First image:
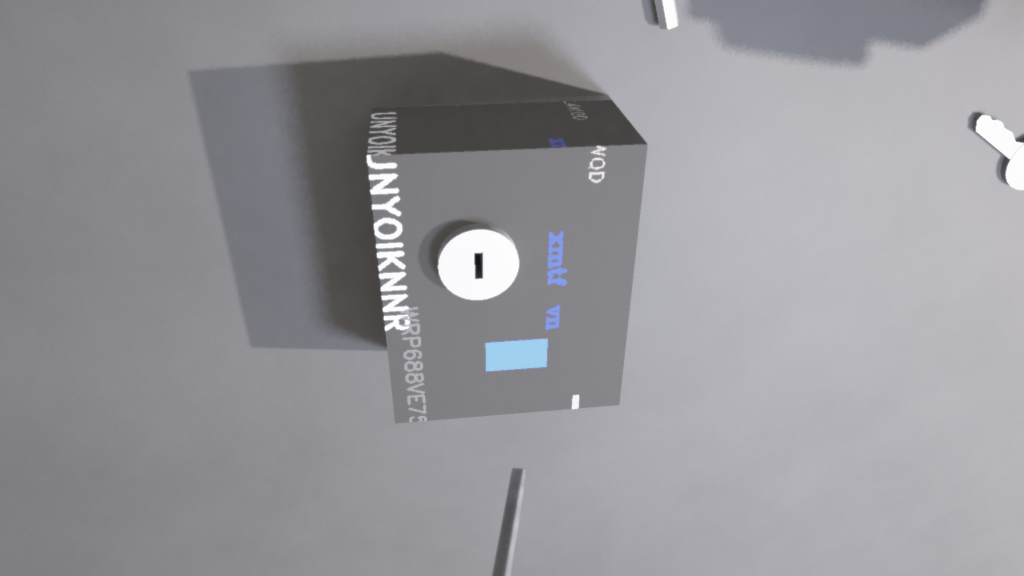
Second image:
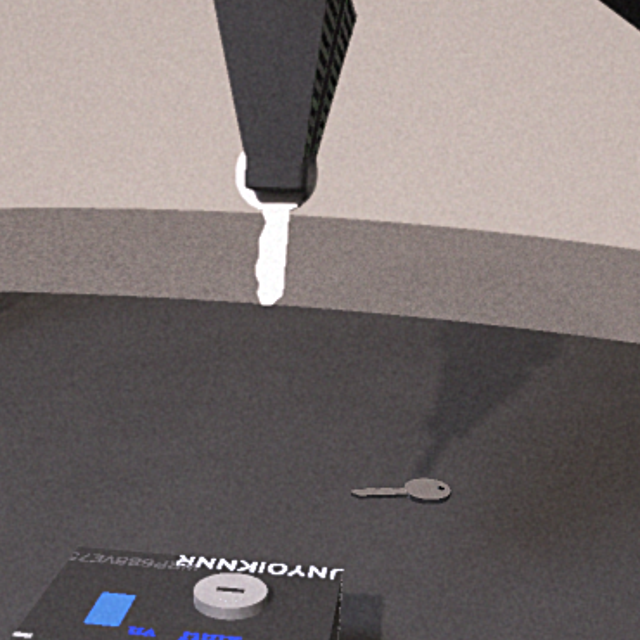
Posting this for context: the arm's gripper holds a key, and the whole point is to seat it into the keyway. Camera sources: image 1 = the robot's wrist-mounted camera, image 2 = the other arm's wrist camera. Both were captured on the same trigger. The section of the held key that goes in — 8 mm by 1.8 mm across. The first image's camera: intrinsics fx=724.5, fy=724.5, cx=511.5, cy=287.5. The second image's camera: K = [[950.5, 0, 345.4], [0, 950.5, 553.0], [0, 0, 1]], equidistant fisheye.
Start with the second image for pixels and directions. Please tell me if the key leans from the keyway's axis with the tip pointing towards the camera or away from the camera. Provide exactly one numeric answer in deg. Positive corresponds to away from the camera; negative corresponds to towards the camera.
-15
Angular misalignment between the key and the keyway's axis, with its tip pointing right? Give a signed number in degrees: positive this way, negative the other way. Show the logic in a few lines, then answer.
Tip at [267, 304]
20 mm back along its center line: [272, 232]
If it were straight, that would be at [269, 232]
The difference has a component of 3.6 px right
At about 3.71 px/mm, that's 3.6 / 3.71 = 1.0 mm
Its back end leans asin(1.0 / 20) = 3° that way, so its tip points left
=> -3
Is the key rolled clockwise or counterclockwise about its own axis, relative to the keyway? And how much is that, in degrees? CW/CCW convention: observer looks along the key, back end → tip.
0°
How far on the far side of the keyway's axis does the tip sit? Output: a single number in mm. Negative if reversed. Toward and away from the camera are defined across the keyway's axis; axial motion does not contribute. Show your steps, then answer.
The second image: tip at [267, 304], keyway at [230, 589]
The first image: tip at [519, 473], keyway at [478, 265]
Let g be the gap along the axis, d the offset away from the second image's camera, and s the offset to the right in the second image
s ≈ 9.4 mm
In the second image it looks 77.3 mm out along the axis: 0.88 g + 0.48 d - 0.01 s = 77.3
In the first image it looks 0.6 mm across the axis (right is positive): -1.0 d - 0.04 s = 0.6
Solving: g = 88.5 mm, d = -1.0 mm
=> -1.0
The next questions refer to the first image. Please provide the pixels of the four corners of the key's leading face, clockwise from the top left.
[514, 467], [525, 468], [524, 478], [514, 477]
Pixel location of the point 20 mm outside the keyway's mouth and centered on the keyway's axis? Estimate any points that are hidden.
[485, 304]
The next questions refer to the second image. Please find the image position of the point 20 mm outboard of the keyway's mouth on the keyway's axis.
[230, 530]
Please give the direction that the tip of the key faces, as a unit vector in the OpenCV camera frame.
[-0.07, 0.98, 0.19]
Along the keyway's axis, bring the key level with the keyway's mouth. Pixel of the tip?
[261, 591]
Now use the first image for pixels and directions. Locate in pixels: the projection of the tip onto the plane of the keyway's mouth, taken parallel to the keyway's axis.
[475, 236]
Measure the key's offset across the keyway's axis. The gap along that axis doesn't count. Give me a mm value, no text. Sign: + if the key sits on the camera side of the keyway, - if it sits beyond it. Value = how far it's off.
9.4
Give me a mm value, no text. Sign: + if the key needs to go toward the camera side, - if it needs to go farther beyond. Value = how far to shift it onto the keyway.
-9.4
